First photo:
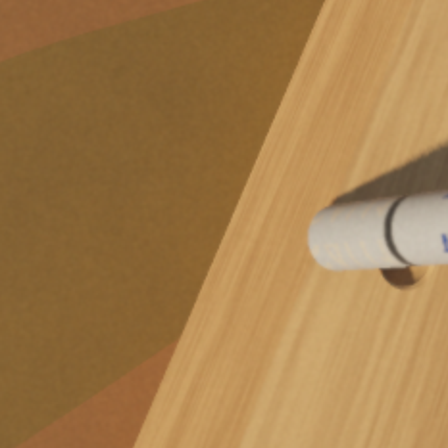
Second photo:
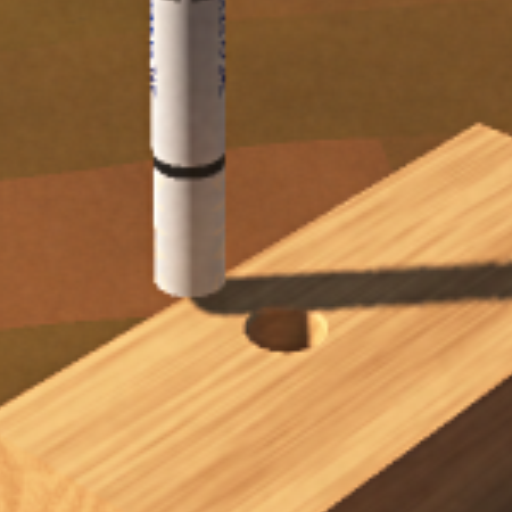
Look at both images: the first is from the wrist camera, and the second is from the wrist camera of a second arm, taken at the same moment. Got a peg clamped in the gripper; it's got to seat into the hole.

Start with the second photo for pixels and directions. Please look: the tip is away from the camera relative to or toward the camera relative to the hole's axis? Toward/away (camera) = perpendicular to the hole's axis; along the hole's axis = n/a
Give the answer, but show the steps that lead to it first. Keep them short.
The second photo: tip at (190, 278), hole at (286, 327)
The first photo: tip at (337, 237), hole at (407, 253)
Let g be the gap along the axis, d the offset away from the second photo's camera, and s the offset to the right in the second photo
s ≈ -10.4 mm
In the second photo it looks 5.3 mm out along the axis: 0.82 g + 0.57 d + 0.02 s = 5.3
In the first photo it looks -2.0 mm across the axis (down is positive): -0.94 d - 0.33 s = -2.0
Solving: g = 2.7 mm, d = 5.8 mm
So: Away

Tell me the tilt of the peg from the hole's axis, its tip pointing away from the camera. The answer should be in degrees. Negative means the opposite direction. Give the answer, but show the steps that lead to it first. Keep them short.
Tip at (190, 278)
30 mm back along its center line: (187, 30)
If it were straight, that would be at (186, 35)
The difference has a component of 4.3 px away from the camera
At about 4.39 px/mm, that's 4.3 / 4.39 = 1.0 mm
Its back end leans asin(1.0 / 30) = 2° that way, so its tip points toward the camera
So: -2
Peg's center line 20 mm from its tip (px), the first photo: (445, 226)
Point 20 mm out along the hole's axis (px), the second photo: (287, 168)
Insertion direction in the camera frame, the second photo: [-0.01, 0.86, 0.50]
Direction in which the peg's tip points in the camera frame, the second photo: [-0.01, 0.88, 0.48]
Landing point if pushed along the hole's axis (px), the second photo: (190, 298)
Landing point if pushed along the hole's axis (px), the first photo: (325, 237)
